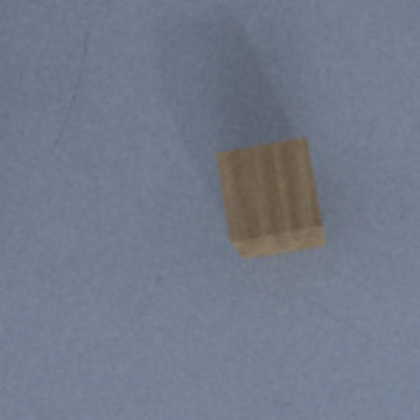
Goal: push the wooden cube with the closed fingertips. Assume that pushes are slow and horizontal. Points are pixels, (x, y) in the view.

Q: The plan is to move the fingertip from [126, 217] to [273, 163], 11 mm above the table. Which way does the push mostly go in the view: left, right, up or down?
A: right

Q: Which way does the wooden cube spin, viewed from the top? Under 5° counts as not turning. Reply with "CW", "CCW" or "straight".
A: CW
